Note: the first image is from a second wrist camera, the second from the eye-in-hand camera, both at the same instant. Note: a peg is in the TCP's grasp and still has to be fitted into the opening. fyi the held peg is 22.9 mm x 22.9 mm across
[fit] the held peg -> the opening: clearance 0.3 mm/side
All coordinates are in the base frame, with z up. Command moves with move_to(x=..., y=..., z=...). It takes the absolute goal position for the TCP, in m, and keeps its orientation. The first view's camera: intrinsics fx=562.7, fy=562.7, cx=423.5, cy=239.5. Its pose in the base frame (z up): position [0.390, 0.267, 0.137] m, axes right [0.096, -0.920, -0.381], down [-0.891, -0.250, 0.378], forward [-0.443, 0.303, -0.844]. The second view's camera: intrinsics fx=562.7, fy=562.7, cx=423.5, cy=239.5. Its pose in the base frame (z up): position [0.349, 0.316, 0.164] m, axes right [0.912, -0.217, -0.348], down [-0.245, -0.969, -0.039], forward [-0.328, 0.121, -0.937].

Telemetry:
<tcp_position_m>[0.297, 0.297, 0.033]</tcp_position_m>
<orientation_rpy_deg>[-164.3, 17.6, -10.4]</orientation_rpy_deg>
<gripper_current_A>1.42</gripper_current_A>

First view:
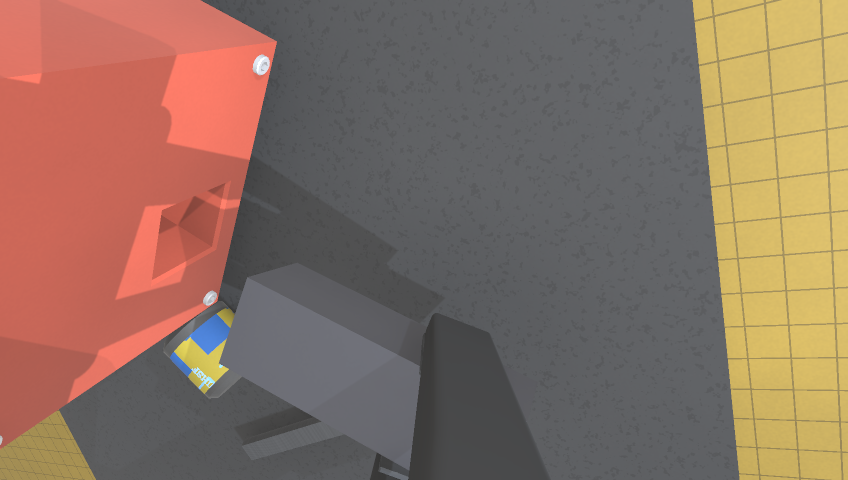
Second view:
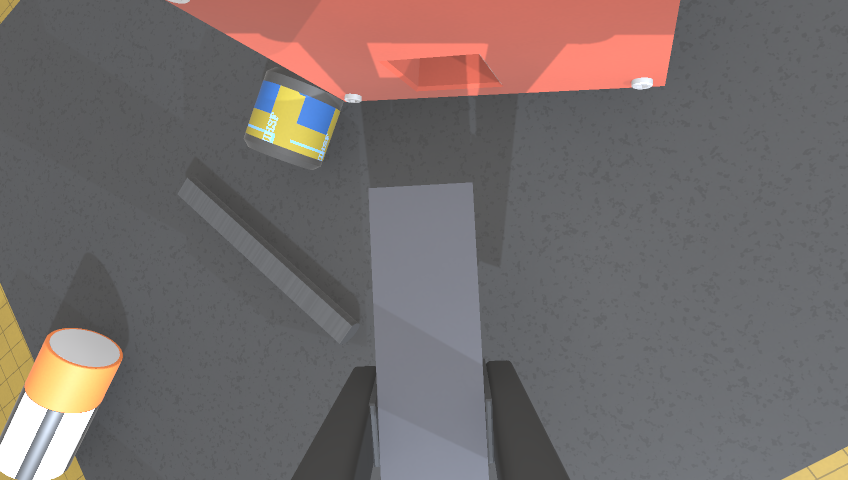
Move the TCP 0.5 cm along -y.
move_to(x=0.297, y=0.292, z=0.033)
